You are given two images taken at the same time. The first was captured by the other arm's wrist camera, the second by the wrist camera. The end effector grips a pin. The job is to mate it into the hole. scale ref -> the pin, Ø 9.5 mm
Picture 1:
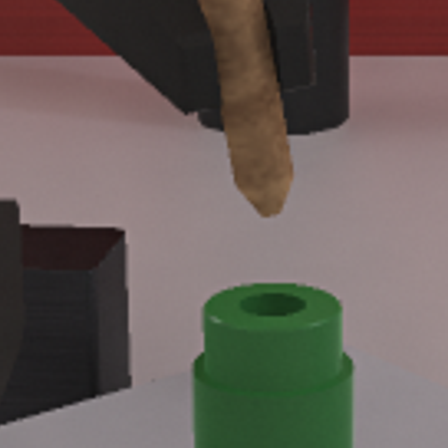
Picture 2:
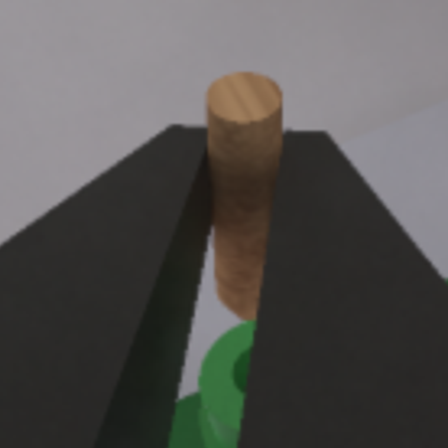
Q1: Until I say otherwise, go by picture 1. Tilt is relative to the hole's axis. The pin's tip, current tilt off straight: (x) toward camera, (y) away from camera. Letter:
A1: y
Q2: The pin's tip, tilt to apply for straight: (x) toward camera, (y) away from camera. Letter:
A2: x
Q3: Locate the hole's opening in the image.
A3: (272, 304)
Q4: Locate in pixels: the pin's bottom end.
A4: (271, 212)
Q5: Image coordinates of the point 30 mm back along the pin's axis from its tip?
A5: (236, 28)
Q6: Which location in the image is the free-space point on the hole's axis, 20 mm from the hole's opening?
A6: (271, 185)
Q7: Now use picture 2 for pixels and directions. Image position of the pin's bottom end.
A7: (248, 311)
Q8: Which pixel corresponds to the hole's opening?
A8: (265, 369)
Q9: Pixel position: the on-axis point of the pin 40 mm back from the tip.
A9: (244, 111)
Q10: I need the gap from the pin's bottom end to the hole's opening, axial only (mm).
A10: 15.3 mm
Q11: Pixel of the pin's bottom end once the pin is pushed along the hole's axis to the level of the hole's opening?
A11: (265, 371)
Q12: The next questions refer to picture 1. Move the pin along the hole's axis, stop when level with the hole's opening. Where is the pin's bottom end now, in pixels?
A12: (271, 304)
